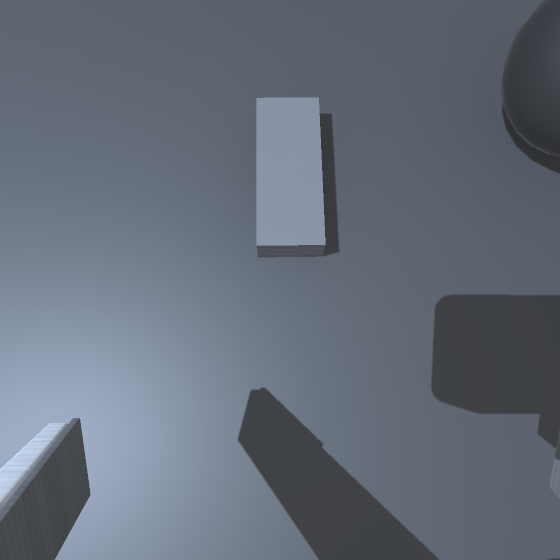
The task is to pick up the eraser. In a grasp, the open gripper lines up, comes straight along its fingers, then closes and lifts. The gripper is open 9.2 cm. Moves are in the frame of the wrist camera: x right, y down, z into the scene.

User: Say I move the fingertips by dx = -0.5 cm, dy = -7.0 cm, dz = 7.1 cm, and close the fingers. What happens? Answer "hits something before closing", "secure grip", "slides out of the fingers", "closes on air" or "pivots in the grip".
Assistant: secure grip
